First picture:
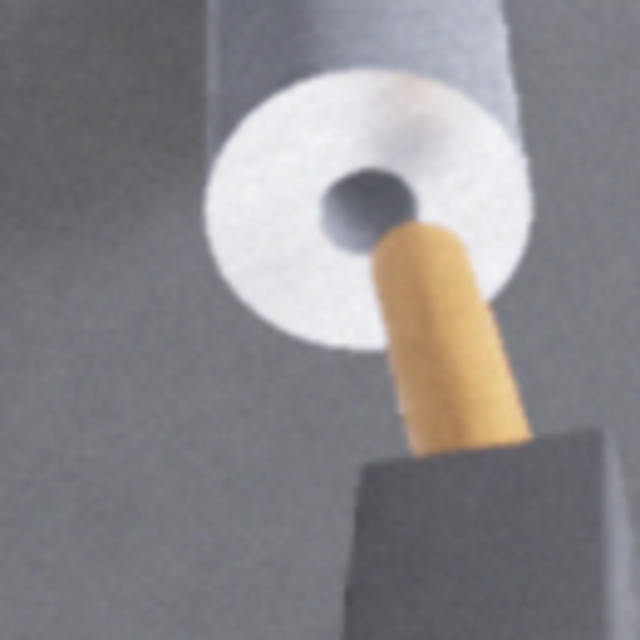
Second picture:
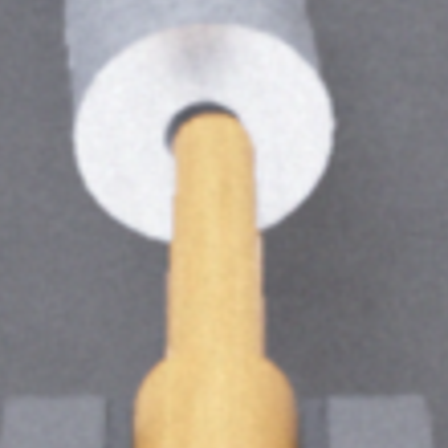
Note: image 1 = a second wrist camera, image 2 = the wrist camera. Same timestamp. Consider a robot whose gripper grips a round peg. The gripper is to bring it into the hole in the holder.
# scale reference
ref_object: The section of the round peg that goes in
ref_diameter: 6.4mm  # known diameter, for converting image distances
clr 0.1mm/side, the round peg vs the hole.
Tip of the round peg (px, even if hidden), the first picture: [418, 262]
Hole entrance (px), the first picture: [368, 212]
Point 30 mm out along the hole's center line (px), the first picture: [389, 493]
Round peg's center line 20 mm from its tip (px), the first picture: [463, 419]
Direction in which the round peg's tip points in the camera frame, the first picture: [-0.12, -0.47, 0.88]
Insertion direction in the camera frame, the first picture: [-0.05, -0.56, 0.83]
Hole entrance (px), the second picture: [204, 136]
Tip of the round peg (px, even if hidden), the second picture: [214, 147]
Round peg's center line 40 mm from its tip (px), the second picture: [215, 426]
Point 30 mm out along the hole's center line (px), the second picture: [239, 358]
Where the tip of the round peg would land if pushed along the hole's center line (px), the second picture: [207, 105]
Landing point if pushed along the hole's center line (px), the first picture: [413, 208]

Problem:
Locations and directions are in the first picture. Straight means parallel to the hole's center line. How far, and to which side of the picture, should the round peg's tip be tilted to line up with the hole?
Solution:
4.7° to the right

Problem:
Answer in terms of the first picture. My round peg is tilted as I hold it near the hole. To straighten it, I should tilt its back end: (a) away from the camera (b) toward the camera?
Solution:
a

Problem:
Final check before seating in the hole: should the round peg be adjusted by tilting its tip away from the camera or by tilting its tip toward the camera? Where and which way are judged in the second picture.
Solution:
It should be adjusted by tilting its tip 6.0° toward the camera.

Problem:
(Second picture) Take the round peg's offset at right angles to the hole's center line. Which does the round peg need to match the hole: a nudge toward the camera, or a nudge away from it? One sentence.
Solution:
It needs a nudge away from the camera.

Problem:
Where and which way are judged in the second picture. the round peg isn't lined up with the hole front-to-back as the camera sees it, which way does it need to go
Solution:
back, away from the camera
